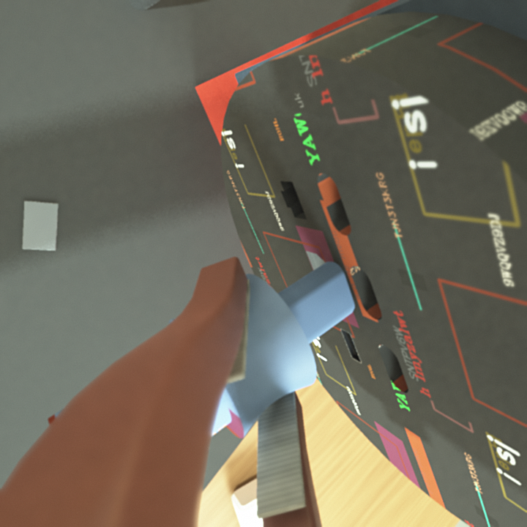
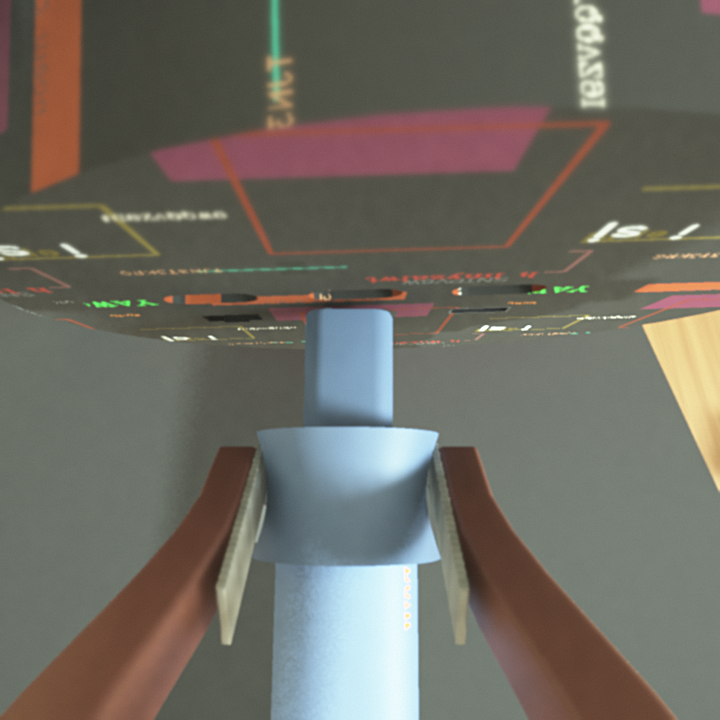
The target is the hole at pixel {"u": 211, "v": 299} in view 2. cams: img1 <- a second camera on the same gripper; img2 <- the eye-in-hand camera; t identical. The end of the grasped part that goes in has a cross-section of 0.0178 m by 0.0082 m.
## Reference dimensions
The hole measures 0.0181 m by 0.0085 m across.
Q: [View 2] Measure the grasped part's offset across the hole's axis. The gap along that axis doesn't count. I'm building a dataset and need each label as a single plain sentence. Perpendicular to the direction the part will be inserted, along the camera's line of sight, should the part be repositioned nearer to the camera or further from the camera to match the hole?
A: It should be repositioned nearer to the camera.
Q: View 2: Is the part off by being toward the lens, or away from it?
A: Away from the lens, 5.5 mm.
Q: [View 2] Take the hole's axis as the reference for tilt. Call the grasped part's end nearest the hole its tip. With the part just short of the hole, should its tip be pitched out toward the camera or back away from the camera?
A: Out toward the camera
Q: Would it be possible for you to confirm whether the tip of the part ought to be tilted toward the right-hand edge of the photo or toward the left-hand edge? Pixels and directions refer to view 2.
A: It ought to be tilted toward the left-hand edge.
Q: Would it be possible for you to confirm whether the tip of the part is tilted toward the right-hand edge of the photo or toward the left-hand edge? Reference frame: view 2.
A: It is tilted toward the right-hand edge.
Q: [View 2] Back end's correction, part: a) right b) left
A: a
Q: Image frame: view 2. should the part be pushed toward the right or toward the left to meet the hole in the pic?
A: toward the left
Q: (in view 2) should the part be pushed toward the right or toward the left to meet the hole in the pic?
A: toward the left
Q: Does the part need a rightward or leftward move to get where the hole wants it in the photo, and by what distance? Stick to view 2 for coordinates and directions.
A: Leftward, 27.1 mm
